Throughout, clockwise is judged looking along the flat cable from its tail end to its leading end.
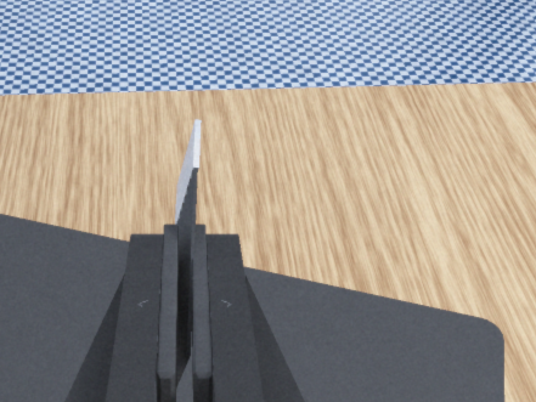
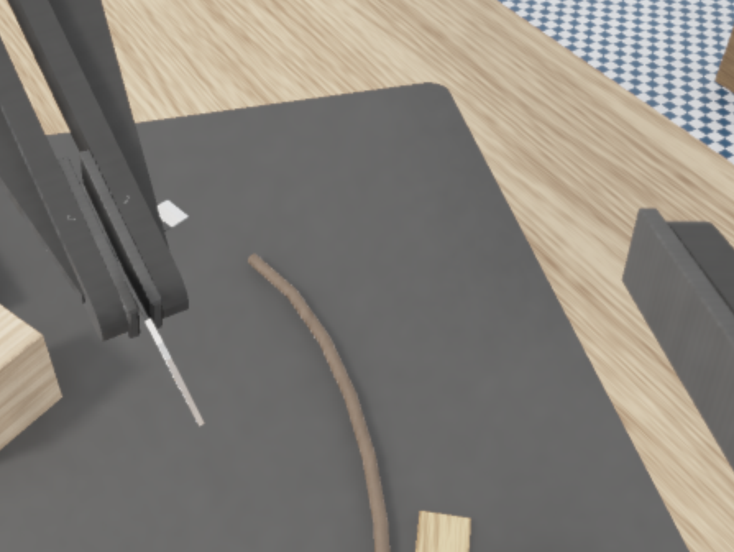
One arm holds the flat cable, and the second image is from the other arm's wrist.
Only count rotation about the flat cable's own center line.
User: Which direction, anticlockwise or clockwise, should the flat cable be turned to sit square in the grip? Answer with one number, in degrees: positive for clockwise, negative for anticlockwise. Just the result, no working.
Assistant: -11
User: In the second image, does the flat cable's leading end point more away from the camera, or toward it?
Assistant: toward
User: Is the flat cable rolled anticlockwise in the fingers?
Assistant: no
